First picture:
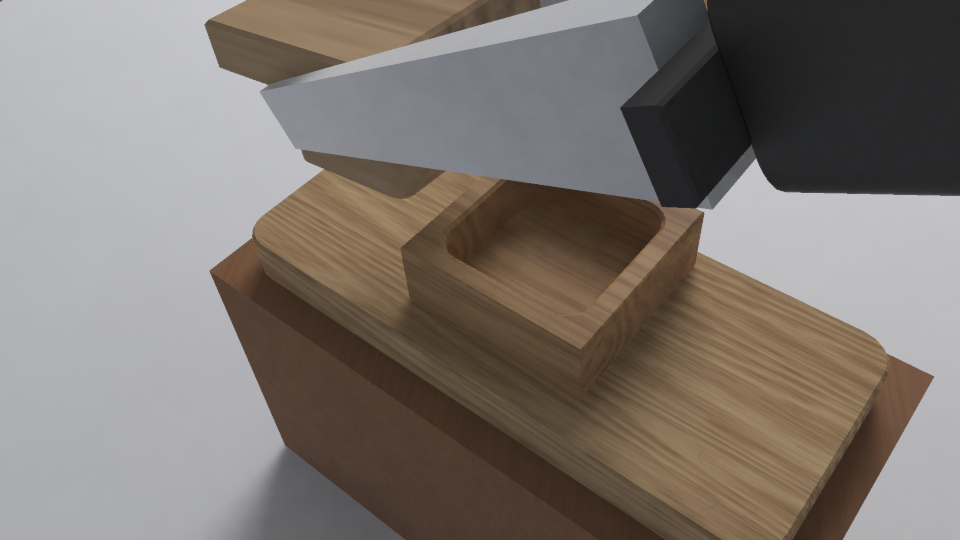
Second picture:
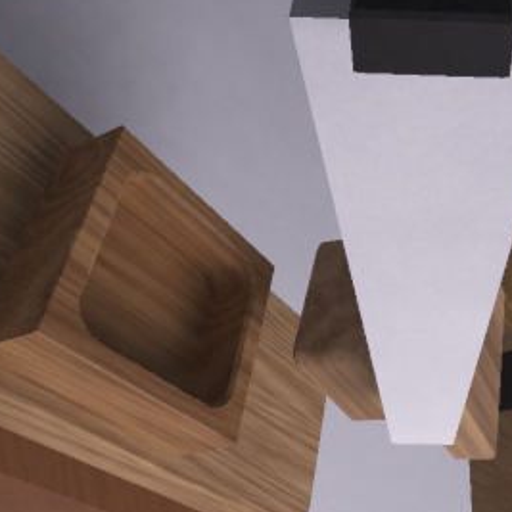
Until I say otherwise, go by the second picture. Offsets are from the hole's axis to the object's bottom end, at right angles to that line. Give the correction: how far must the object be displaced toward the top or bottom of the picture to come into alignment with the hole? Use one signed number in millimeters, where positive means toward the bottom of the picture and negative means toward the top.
-20 mm

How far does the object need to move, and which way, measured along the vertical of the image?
20 mm toward the top

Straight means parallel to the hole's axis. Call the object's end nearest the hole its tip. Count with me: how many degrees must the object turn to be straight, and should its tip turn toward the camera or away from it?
4 degrees, away from the camera.

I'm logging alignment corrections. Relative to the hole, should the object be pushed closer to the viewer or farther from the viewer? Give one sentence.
It should be pushed closer to the viewer.

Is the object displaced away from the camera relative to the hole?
Yes

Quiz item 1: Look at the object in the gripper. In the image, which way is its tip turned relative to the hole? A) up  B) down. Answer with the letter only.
A

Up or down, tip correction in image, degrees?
Down 7°

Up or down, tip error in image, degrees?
Up 7°
